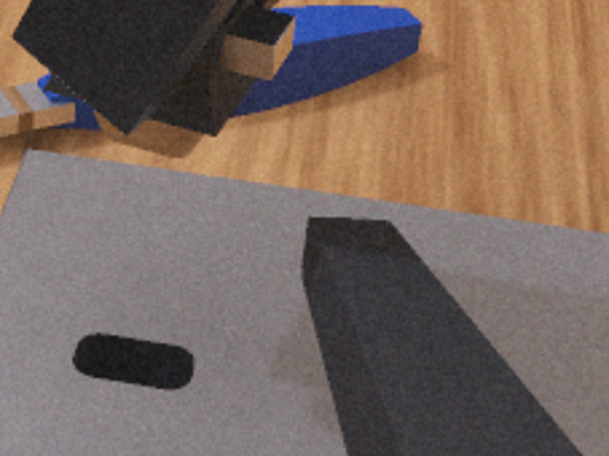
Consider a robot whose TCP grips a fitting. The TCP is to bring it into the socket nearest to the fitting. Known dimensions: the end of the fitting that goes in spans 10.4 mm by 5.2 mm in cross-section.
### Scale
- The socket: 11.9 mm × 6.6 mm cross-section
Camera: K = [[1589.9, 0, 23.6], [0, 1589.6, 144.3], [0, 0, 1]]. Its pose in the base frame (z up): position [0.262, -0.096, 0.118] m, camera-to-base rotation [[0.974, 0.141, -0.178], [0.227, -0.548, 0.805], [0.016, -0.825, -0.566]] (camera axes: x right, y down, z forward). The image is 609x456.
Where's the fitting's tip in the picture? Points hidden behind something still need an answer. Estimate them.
(150, 138)

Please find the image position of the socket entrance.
(133, 361)

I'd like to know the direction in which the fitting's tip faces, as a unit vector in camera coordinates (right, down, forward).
[-0.02, 0.82, 0.57]

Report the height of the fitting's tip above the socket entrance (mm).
25 mm

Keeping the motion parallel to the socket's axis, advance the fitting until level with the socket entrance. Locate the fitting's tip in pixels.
(135, 349)

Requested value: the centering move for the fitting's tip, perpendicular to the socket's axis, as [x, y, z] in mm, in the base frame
[0.2, -1.7, 0.0]

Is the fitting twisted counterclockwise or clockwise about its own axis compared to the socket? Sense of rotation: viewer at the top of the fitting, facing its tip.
clockwise

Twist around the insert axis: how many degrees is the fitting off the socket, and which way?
13°, clockwise

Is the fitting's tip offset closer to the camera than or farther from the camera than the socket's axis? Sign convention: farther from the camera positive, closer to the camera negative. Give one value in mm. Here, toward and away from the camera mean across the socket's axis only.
+2

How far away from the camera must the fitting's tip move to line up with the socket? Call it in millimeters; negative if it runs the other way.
-2

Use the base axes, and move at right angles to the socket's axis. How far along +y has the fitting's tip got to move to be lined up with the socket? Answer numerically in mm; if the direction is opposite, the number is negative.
-2

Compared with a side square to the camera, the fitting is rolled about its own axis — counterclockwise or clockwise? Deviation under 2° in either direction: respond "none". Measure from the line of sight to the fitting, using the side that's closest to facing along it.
clockwise

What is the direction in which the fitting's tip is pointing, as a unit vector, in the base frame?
[0.00, 0.00, -1.00]
